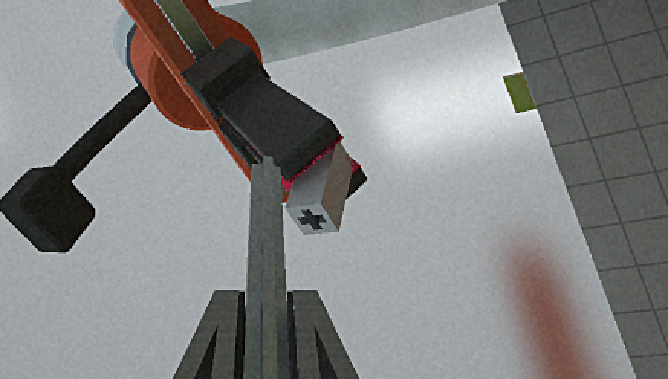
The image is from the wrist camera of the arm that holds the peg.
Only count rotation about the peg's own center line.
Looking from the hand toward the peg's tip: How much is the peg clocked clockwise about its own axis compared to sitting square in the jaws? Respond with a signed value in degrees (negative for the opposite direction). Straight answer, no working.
9
